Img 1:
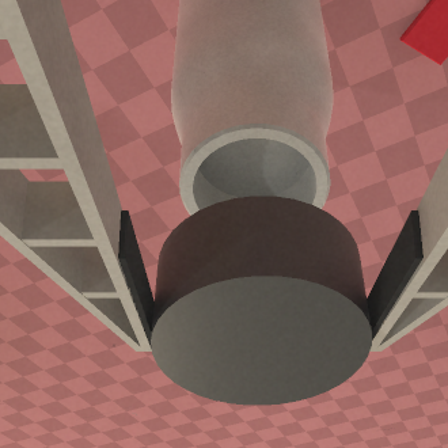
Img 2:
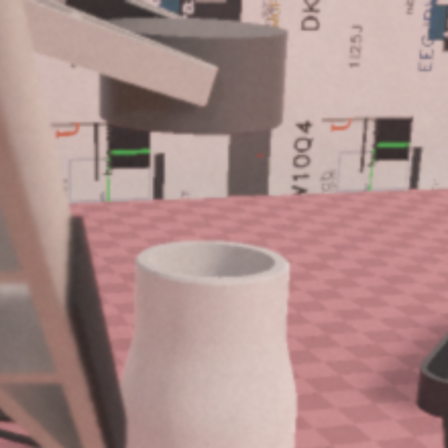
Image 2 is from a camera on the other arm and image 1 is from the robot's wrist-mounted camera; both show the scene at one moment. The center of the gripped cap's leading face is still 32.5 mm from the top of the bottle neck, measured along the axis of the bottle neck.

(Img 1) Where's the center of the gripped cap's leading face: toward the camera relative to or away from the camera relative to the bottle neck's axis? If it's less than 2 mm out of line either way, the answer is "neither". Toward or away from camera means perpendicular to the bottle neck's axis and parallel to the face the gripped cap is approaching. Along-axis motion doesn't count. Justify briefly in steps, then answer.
Img 1: leading end at [258, 272], bottle neck at [254, 190]
Img 2: leading end at [191, 119], bottle neck at [212, 259]
Let g be the gap along the axis, d the offset away from img 1's camera, and s the offset to the right in img 1
s ≈ 0.3 mm
In img 1 it looks 16.7 mm out along the axis: 0.65 g + 0.76 d = 16.7
In img 2 it looks 31.6 mm out along the axis: 0.97 g - 0.02 d + 0.26 s = 31.6
Solving: g = 32.4 mm, d = -5.7 mm
Final answer: toward

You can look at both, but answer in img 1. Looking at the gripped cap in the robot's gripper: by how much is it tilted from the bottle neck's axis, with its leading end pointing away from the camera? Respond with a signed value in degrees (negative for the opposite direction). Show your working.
If it were straight, the gripped cap would be seen about 48° from end-on
It's seen about 48° from end-on
Its tail end leans 48 - 48 = 0°
Final answer: 0
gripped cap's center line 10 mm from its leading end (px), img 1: [259, 309]
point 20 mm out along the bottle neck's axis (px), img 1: [256, 249]
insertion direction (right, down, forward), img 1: [0.00, -0.82, 0.58]
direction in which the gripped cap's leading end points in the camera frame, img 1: [0.00, -0.82, 0.58]
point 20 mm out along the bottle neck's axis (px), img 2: [215, 175]
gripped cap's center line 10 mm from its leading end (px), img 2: [192, 73]
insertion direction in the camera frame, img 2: [-0.04, 0.90, 0.43]
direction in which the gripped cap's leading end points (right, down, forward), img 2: [-0.04, 0.90, 0.43]
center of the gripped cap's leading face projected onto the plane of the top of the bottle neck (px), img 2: [187, 258]
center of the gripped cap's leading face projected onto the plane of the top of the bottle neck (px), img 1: [255, 170]
